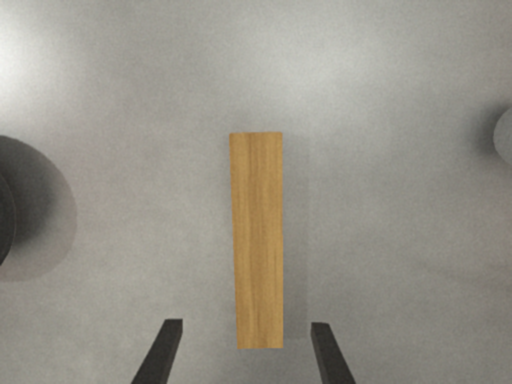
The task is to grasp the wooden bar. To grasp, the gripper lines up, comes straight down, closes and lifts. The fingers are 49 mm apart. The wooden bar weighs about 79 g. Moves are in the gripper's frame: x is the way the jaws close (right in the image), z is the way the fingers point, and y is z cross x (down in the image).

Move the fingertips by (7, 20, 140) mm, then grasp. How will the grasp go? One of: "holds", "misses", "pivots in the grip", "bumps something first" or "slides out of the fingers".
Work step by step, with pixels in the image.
Open fingertips: (227, 240) and (288, 242)
Their height above the table: 5 mm
Way in: clear.
The fingers overlap it by 16 mm from their tips.
Width at the pads: 37 mm
Once gripped, the pads press on it head-on.
Weight: about 79 g
Center of mass: (257, 243), 1 mm horizontally from the middle of where it's gripped
The pads can hold that.
Answer: holds

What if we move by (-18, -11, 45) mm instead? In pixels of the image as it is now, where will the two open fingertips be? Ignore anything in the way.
(164, 249) and (261, 252)

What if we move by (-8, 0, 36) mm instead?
(180, 279) and (281, 282)

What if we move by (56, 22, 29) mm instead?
(312, 332) and (413, 334)

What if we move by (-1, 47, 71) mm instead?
(205, 322) and (284, 324)

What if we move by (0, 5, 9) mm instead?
(187, 322) and (306, 325)

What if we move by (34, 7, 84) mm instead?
(264, 255) and (342, 257)
